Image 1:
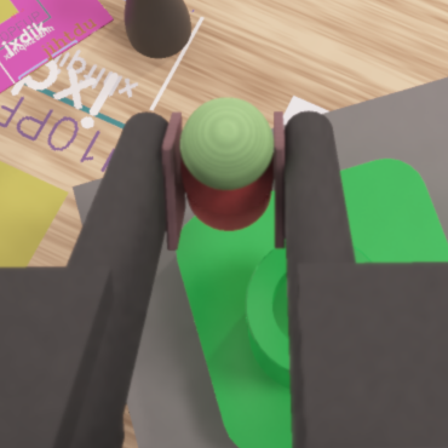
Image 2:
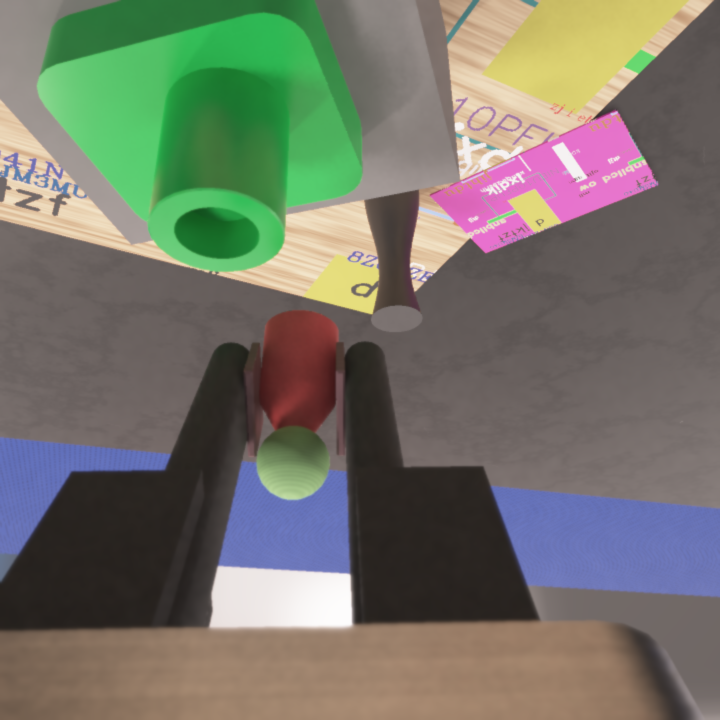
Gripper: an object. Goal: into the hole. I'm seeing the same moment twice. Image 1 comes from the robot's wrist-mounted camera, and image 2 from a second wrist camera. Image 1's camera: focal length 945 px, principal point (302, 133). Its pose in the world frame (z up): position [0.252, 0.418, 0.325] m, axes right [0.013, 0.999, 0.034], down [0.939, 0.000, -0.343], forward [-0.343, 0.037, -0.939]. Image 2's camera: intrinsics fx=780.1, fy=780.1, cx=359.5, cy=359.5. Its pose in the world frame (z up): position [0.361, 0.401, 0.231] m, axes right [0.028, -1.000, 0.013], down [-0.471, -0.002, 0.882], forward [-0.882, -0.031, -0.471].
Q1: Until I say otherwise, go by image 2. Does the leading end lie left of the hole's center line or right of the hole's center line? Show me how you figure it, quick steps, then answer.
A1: Leading end at (301, 329), hole at (217, 234)
Gap along the axis ≈ 12.2 mm
Pushed straight in, it lands at (302, 288)
Its miss has a component of 88.4 px right
Scale that way ≈ 4.19 px/mm
Offset = 88.4 / 4.19 = 21.1 mm
So: Right
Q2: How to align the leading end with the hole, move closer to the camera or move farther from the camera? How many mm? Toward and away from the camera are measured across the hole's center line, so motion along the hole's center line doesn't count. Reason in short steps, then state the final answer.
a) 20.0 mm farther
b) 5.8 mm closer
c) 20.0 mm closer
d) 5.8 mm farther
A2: Leading end at (301, 329), hole at (217, 234)
Gap along the axis ≈ 12.2 mm
Pushed straight in, it lands at (302, 288)
Its miss has a component of 47.9 px farther from the camera
Scale that way ≈ 2.39 px/mm
Offset = 47.9 / 2.39 = 20.0 mm
So: c
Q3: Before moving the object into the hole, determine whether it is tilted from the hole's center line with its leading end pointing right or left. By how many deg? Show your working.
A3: Leading end at (301, 329)
30 mm back along its center line: (294, 440)
If it were straight, that would be at (299, 443)
The difference has a component of 4.9 px left
At about 4.4 px/mm, that's 4.9 / 4.4 = 1.1 mm
Its back end leans asin(1.1 / 30) = 2° that way, so its leading end points right
So: 2 deg right
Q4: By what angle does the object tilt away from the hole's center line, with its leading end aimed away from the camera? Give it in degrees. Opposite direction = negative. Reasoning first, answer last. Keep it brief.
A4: If it were straight, the object would be seen about 60° from end-on
It's seen about 56° from end-on
Its back end leans 60 - 56 = 4° closer to the camera, so its leading end points farther from the camera
So: 4
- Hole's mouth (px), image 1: (316, 304)
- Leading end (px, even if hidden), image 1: (229, 189)
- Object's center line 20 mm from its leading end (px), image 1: (228, 165)
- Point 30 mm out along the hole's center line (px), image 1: (324, 276)
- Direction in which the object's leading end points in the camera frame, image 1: [-0.07, 0.28, 0.96]
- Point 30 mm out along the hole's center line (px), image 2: (206, 349)
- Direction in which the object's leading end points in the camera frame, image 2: [0.02, -0.85, 0.53]
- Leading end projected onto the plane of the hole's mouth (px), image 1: (231, 205)
